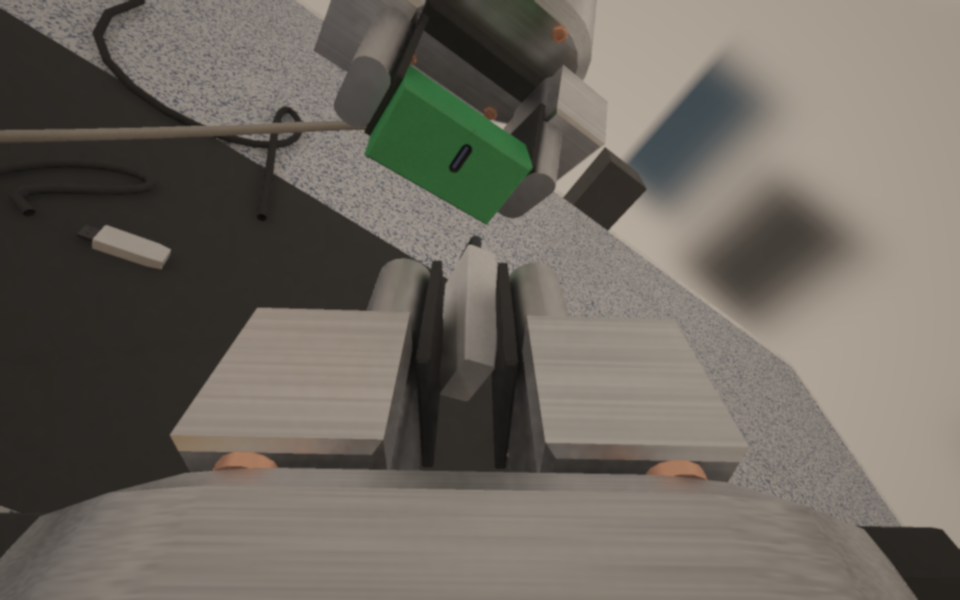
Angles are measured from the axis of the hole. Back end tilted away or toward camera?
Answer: away
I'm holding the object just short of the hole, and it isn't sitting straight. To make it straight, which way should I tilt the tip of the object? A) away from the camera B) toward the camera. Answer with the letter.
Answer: A
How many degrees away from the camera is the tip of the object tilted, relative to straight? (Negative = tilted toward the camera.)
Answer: -3°
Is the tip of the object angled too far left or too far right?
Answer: Too far right
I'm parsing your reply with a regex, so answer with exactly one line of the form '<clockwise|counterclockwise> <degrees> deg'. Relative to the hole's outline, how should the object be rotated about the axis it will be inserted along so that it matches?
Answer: clockwise 10 deg
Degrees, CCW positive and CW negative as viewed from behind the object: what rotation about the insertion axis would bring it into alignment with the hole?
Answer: -10°
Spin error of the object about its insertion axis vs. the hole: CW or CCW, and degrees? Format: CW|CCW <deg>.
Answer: CCW 10
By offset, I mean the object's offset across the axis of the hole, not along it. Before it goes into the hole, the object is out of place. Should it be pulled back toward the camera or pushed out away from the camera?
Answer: Pulled back
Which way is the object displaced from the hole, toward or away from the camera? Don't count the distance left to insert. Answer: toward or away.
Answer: away
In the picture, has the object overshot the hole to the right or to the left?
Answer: It has overshot to the right.
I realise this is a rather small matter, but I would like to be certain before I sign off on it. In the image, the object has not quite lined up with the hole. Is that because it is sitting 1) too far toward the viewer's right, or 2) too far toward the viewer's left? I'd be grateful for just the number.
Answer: 1
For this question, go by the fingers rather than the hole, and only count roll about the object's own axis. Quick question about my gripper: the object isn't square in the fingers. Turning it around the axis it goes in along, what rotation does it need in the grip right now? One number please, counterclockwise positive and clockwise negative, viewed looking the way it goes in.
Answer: 23°
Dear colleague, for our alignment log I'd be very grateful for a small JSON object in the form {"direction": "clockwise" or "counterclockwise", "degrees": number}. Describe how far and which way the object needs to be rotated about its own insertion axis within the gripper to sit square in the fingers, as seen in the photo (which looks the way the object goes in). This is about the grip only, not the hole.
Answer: {"direction": "counterclockwise", "degrees": 23}
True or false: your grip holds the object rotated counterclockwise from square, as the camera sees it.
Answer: False
